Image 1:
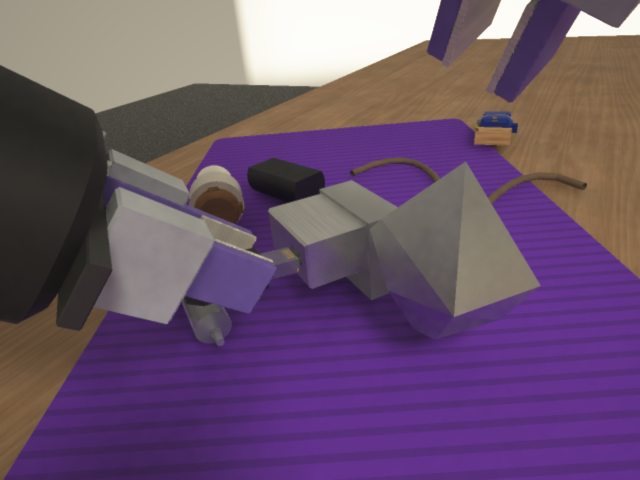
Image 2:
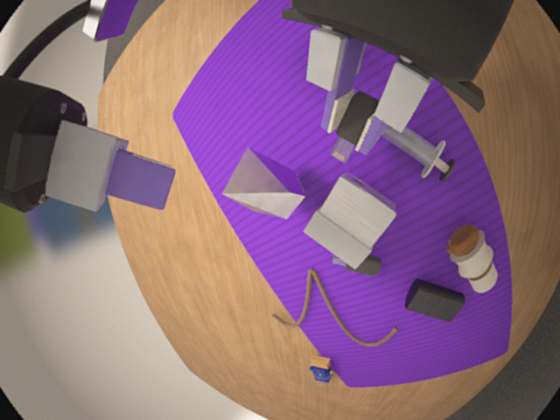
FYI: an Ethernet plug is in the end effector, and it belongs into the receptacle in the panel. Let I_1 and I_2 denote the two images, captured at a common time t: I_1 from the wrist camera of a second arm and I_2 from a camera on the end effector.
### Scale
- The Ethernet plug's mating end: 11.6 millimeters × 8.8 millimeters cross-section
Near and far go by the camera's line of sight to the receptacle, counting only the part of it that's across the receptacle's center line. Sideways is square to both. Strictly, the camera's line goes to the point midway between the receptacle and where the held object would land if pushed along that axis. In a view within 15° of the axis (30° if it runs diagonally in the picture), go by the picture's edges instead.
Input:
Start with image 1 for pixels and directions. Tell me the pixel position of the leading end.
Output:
[293, 259]
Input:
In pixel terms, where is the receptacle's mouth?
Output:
[296, 254]
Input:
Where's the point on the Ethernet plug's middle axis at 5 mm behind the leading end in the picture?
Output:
[282, 262]
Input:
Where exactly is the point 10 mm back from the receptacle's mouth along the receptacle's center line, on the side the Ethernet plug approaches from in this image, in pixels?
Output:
[277, 261]
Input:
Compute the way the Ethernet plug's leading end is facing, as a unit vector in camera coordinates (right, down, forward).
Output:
[0.88, -0.21, 0.42]
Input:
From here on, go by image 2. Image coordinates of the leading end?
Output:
[338, 158]
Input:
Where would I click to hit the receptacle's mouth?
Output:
[358, 182]
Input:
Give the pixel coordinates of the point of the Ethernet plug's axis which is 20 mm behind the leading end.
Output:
[351, 133]
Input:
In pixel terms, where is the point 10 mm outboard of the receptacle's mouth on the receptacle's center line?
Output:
[365, 171]
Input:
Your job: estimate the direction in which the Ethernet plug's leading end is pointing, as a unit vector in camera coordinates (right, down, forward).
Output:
[-0.32, 0.75, 0.58]
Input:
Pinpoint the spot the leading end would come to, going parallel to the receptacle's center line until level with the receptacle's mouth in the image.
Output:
[332, 169]
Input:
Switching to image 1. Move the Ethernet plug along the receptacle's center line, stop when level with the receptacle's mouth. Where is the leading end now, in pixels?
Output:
[312, 253]
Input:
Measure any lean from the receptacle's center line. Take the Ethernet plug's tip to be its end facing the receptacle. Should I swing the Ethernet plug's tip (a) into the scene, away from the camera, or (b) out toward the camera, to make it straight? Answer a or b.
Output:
b
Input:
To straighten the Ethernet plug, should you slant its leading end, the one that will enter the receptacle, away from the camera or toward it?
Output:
toward
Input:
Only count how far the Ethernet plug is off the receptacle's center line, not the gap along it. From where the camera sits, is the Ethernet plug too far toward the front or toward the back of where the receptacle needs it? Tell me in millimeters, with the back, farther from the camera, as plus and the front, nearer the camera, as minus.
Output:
-23.0 mm
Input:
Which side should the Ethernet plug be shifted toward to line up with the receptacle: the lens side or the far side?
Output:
the far side
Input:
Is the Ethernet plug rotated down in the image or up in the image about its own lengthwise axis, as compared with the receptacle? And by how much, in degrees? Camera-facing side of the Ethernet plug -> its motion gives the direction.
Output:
2° down
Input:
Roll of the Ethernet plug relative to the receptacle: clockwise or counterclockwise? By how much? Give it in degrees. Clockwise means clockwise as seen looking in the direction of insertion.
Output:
2° clockwise
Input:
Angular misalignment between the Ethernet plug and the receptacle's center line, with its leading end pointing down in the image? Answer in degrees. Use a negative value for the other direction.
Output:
4
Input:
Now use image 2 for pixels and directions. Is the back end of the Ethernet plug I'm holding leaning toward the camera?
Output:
Yes.
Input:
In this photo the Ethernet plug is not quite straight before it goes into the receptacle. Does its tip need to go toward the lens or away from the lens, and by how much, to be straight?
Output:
Toward the lens, 5°
